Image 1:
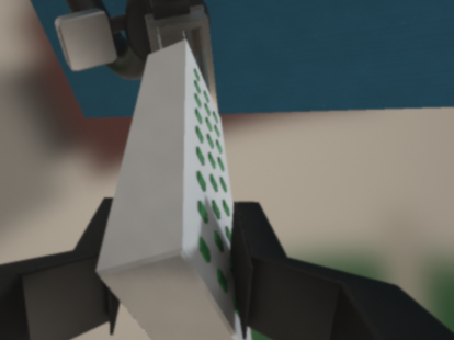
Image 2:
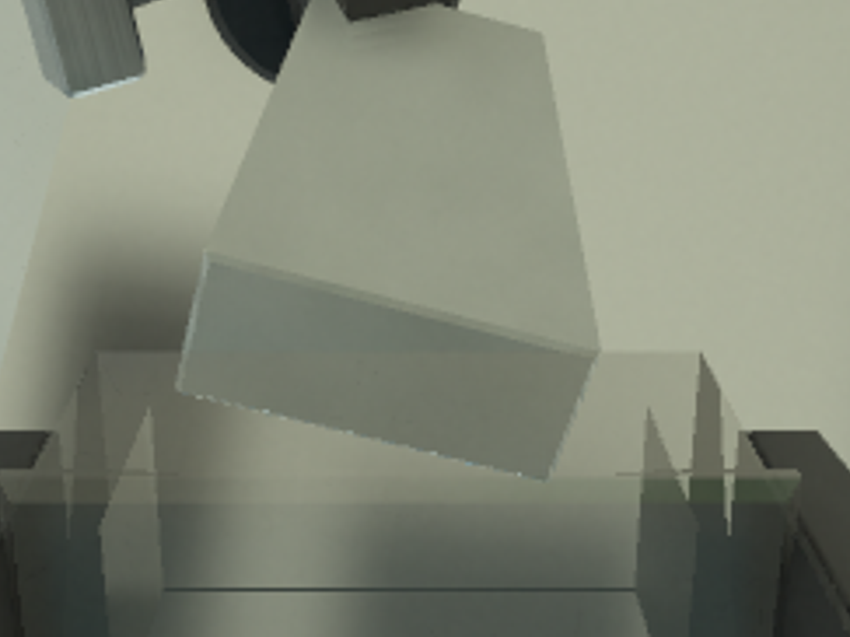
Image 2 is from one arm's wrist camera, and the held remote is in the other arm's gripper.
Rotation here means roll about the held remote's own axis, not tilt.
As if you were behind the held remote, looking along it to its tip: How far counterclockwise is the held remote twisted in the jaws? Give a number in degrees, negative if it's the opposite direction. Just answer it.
+24

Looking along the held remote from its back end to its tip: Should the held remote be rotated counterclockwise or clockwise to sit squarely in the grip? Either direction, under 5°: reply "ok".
clockwise

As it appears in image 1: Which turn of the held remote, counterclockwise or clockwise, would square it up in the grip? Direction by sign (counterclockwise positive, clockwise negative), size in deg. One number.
-24
